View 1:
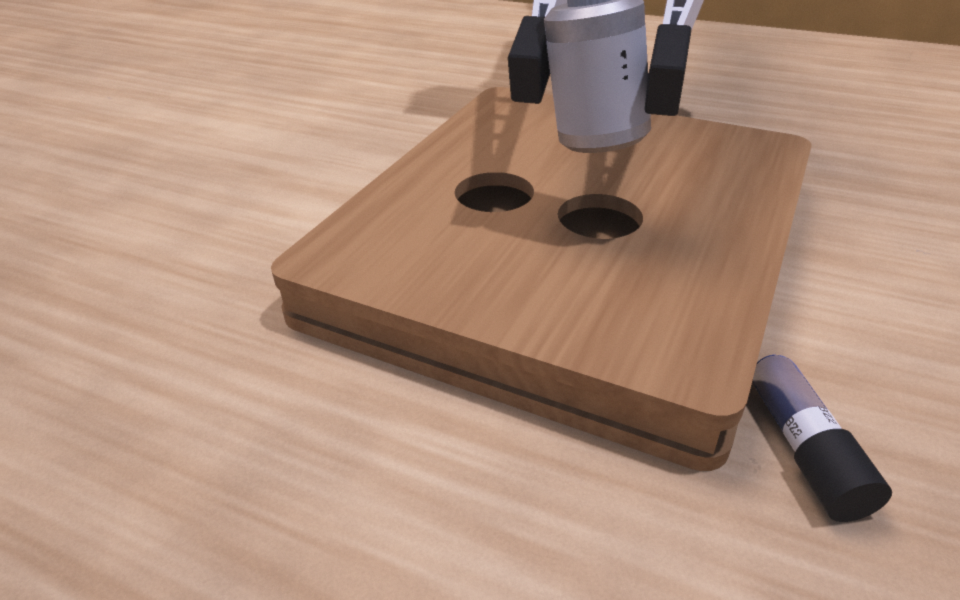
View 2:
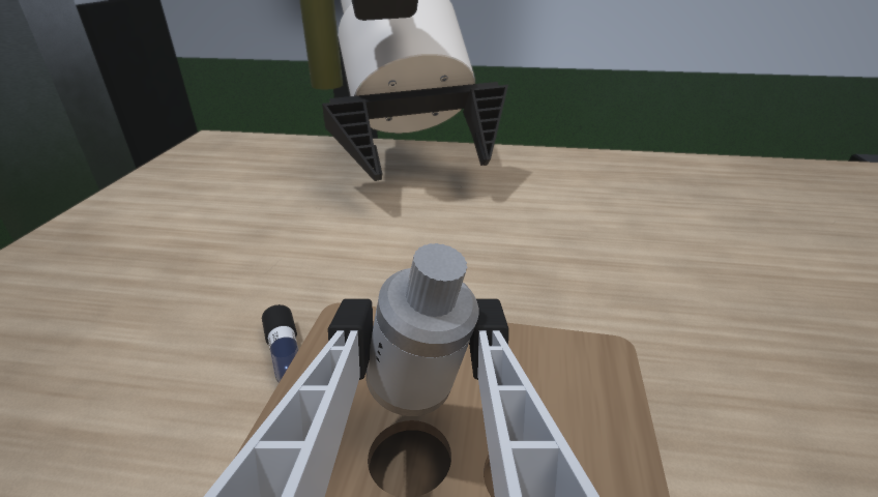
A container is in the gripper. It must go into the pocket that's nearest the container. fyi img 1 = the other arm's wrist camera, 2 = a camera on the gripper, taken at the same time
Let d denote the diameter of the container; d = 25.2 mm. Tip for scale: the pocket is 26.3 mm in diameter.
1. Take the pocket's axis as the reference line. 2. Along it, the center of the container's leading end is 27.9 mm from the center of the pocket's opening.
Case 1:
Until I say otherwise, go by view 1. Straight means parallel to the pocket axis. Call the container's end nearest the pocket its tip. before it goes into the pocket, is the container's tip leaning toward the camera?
yes

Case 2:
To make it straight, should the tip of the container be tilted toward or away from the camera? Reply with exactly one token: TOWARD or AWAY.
AWAY

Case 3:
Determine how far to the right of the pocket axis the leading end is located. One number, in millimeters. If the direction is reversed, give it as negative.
-0.8

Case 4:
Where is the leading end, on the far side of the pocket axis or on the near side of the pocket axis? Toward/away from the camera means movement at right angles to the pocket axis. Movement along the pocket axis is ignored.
Near side

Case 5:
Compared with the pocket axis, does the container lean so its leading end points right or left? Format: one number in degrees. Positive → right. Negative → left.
11

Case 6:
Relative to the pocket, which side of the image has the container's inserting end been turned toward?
Right

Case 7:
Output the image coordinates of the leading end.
(604, 140)

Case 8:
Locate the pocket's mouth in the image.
(600, 215)

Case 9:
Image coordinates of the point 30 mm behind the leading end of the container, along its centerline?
(594, 26)

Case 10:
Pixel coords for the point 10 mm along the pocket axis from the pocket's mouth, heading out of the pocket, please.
(603, 186)

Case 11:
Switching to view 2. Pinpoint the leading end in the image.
(408, 379)

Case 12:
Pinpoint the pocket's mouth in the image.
(409, 456)

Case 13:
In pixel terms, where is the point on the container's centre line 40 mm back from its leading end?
(434, 285)

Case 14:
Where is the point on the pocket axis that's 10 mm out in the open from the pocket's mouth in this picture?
(408, 436)

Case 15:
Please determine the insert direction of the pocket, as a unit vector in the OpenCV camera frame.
[0.00, 0.84, 0.53]

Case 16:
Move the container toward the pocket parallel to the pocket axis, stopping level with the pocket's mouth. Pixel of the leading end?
(411, 439)

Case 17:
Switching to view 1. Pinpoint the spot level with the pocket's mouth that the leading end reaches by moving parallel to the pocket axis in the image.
(596, 225)

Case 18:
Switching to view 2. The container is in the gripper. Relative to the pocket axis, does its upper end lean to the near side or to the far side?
Near side

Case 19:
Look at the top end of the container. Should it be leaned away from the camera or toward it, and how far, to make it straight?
Away from the camera, 9 degrees
